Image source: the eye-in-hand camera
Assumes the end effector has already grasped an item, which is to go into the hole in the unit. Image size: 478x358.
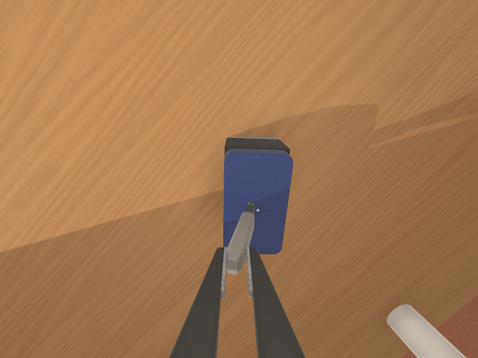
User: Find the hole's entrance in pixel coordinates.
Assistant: (250, 209)
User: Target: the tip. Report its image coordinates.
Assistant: (251, 212)
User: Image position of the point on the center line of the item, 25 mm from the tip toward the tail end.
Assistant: (244, 232)
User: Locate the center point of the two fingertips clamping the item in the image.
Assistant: (236, 249)
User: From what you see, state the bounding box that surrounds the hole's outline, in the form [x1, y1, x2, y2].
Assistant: [247, 202, 254, 217]
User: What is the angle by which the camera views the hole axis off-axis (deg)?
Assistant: 30
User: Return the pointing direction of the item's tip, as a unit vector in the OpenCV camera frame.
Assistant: [0.23, -0.35, 0.91]
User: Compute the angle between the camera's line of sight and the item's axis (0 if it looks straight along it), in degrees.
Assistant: 31
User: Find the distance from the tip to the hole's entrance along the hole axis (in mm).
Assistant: 3.2
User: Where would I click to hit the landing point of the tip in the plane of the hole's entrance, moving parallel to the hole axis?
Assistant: (250, 209)
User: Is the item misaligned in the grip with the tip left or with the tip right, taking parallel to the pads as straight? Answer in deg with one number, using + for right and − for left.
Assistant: 14
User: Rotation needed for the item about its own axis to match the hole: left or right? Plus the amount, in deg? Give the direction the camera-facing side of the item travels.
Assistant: 2° right
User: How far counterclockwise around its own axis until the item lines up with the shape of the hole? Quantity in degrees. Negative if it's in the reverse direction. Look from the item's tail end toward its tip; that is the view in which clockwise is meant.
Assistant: -2
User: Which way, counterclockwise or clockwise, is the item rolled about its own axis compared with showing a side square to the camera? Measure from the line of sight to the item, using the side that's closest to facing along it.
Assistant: counterclockwise
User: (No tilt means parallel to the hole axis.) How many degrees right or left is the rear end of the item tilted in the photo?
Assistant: 14° left.
